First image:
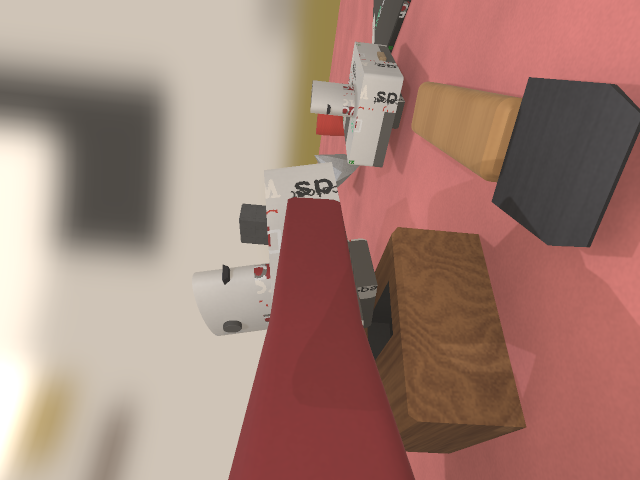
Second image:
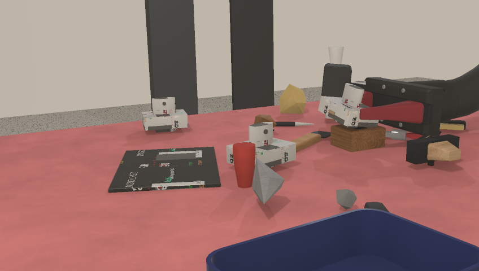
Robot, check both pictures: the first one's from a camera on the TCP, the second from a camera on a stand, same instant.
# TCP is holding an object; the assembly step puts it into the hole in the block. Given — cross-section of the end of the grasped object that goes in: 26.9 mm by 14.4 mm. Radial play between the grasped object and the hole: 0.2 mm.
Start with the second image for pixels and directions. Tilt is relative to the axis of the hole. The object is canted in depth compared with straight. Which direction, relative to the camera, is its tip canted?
Away from the camera
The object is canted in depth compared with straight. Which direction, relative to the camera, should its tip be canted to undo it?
Toward the camera
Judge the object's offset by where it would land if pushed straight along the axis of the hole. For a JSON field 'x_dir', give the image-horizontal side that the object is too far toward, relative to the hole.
left
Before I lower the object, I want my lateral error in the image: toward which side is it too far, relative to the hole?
The left.
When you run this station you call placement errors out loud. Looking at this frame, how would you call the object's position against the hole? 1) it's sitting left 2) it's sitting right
1
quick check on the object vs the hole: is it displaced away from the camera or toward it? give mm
toward the camera, 2.9 mm
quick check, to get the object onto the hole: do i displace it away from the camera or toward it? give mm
away from the camera, 2.9 mm
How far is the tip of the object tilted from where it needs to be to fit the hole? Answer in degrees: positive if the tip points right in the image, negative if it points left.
-12.2°
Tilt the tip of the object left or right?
Right
